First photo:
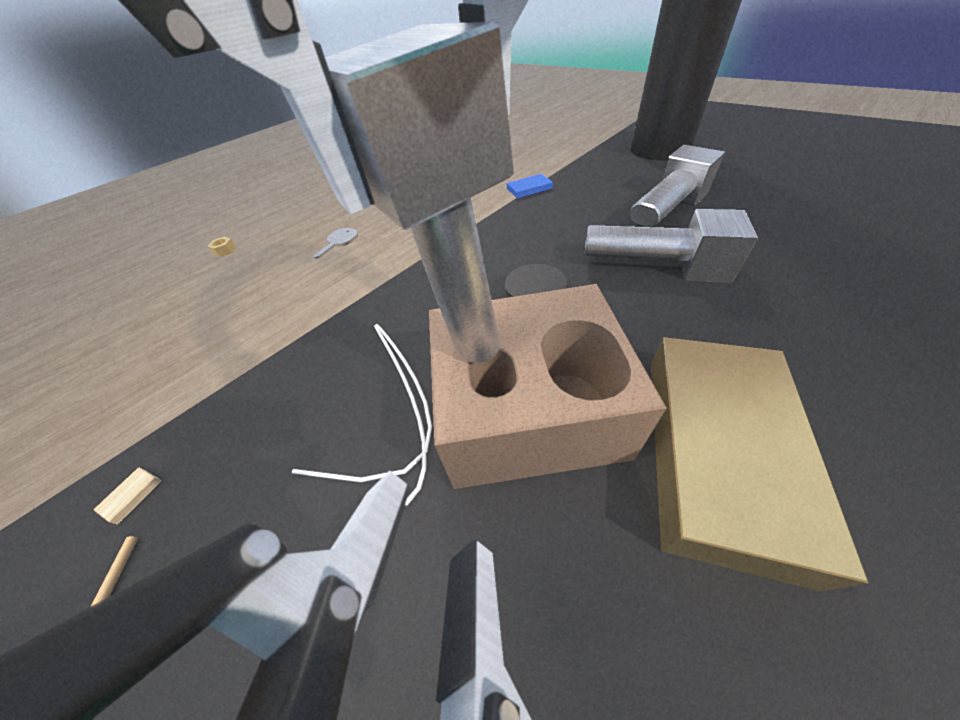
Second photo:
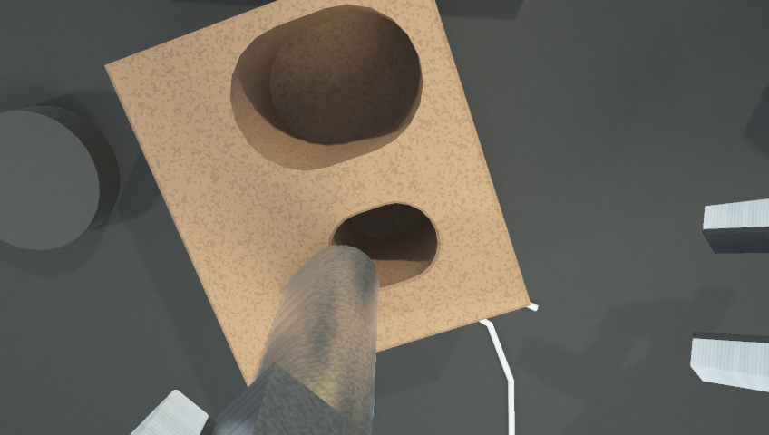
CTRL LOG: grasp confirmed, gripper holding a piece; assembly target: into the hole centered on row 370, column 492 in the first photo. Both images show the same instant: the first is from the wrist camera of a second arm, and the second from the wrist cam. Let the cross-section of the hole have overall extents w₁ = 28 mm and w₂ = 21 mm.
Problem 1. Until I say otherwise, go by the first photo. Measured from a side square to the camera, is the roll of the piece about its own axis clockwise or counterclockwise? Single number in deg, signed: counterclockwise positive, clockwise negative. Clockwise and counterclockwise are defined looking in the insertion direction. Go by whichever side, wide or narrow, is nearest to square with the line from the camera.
22

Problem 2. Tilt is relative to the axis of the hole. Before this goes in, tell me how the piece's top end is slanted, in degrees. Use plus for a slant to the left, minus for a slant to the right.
+5°

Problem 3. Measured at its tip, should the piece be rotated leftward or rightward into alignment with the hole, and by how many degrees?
Leftward, 5°

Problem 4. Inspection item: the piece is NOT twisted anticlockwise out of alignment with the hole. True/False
False

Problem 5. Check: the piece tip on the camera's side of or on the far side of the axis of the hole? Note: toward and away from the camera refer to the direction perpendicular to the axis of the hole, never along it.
far side

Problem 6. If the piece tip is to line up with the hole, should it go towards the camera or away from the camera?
towards

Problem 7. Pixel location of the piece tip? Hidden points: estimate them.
(476, 344)

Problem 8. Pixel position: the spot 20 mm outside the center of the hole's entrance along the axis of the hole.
(488, 340)

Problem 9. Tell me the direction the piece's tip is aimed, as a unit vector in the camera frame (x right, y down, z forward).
[0.18, 0.62, 0.76]

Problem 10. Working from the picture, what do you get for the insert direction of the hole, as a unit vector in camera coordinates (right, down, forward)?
[0.09, 0.64, 0.77]

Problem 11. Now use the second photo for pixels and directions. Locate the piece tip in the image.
(332, 286)

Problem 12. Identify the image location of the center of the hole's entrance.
(383, 247)

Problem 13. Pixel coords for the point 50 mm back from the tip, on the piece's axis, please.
(309, 406)

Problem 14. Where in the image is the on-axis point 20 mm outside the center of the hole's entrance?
(380, 275)

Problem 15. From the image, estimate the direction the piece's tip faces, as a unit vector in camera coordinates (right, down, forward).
[0.00, -0.34, 0.94]

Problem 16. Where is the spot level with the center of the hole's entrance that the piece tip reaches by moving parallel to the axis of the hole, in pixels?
(333, 283)

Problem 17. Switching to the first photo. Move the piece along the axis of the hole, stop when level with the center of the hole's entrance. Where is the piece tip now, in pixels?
(476, 347)

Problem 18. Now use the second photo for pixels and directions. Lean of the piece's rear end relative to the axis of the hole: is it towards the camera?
no

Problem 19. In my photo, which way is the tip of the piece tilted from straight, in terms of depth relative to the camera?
Toward the camera
